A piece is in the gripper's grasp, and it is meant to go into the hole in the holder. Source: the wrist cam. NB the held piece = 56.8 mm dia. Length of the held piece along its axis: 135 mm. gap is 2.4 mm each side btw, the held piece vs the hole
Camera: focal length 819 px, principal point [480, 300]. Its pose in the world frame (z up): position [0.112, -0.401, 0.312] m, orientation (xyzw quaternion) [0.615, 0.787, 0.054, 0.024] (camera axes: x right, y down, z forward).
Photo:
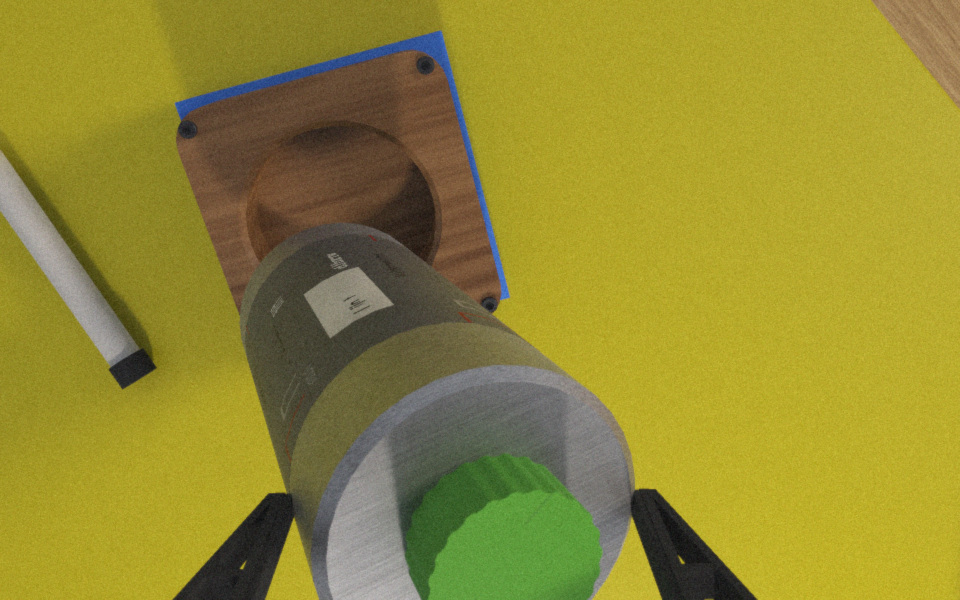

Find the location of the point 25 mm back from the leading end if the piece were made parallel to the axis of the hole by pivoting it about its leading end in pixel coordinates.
[330, 346]
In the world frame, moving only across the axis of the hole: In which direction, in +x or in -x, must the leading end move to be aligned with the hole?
-x
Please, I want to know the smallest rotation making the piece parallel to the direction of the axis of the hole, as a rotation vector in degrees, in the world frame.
[15, 5, -3]
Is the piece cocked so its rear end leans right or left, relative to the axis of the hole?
right
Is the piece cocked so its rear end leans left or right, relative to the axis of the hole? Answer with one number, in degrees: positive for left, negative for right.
-15
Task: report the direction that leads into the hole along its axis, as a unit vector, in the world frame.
[-0.18, -0.10, -0.98]
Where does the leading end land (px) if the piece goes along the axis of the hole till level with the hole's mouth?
[346, 284]
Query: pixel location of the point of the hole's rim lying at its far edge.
[316, 308]
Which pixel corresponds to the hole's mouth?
[341, 222]
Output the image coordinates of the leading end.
[338, 316]
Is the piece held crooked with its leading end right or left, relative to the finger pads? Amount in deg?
19° left
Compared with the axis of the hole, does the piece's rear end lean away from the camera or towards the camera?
towards
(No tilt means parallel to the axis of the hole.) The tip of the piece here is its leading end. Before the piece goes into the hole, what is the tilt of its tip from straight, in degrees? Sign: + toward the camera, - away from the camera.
-6°
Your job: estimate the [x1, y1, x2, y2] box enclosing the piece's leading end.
[246, 228, 423, 398]
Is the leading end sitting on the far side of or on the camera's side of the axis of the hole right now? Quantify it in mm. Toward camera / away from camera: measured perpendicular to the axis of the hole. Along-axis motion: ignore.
20 mm to the far side
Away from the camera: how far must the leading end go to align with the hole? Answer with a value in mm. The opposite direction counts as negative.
-20
